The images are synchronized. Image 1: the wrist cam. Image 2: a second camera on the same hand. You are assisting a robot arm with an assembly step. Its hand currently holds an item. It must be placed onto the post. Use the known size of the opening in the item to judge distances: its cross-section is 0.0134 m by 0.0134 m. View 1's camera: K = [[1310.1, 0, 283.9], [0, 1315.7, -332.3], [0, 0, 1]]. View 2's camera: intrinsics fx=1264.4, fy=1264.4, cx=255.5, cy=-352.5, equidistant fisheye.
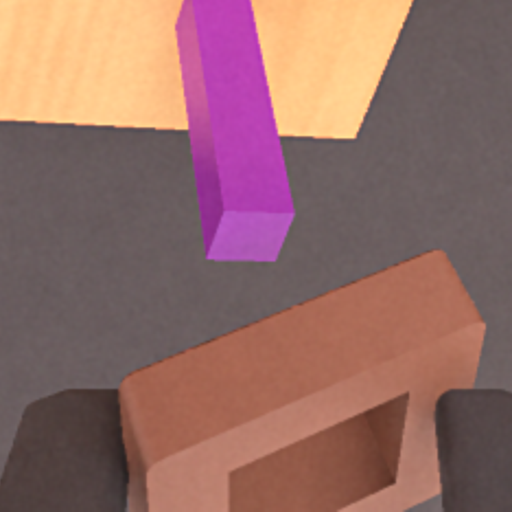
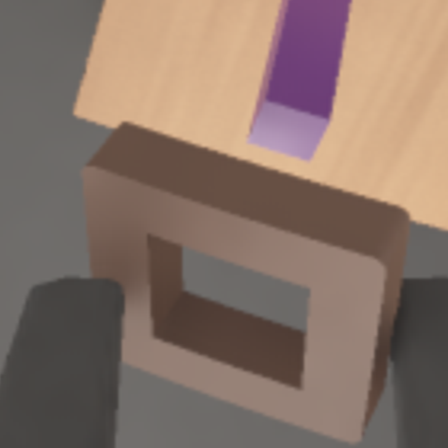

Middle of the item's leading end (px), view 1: (283, 397)
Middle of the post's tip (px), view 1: (250, 236)
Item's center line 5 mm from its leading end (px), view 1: (312, 464)
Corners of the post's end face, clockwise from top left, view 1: (224, 211), (294, 213), (275, 261), (206, 259)
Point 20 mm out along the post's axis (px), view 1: (292, 485)
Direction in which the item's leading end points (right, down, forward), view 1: [-0.40, -0.53, 0.75]
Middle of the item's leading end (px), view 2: (256, 265)
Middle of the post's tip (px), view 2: (288, 131)
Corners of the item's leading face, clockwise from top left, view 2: (118, 115), (413, 206), (384, 394), (129, 307)
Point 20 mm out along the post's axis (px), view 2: (249, 309)
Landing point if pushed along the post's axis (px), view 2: (283, 141)
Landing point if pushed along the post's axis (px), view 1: (254, 226)

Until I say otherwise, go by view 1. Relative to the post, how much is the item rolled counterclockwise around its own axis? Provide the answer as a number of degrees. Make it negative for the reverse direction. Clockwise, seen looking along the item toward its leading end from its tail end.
15.5

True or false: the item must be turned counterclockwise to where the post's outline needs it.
False

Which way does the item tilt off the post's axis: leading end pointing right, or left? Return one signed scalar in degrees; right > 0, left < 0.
-13.3

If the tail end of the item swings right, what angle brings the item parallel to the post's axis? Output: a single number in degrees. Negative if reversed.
-13.3

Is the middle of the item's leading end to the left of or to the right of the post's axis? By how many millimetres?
0 mm

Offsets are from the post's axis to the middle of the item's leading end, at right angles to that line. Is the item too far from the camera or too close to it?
Too close to the camera, by 1 mm.

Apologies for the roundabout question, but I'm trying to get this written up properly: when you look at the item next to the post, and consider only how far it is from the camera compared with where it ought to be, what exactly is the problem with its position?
It's too close to the camera

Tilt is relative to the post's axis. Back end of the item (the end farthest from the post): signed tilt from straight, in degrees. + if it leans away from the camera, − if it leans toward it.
5.6°

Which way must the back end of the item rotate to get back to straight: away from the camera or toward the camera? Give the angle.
Toward the camera, 5.6°
